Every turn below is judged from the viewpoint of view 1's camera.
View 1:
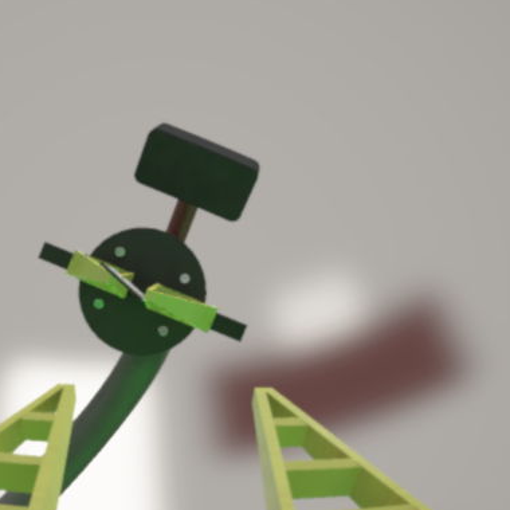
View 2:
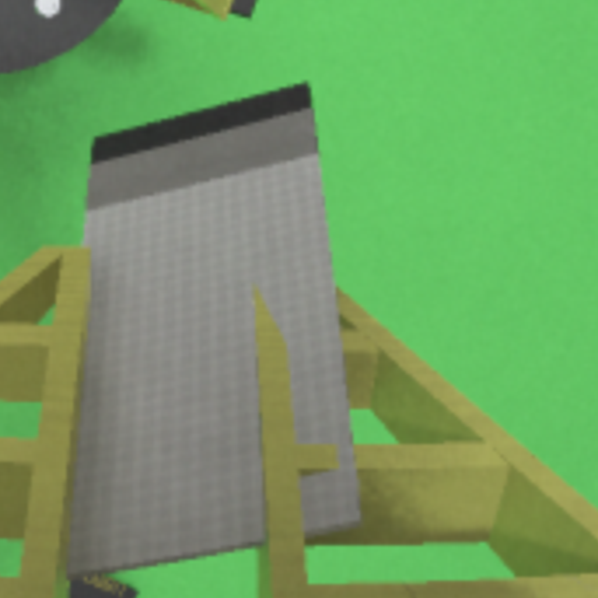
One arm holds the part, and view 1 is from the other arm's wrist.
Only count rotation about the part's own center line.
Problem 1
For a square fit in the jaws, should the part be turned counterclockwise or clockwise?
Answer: Counterclockwise
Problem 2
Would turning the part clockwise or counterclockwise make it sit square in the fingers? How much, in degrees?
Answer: Counterclockwise, 19.2°
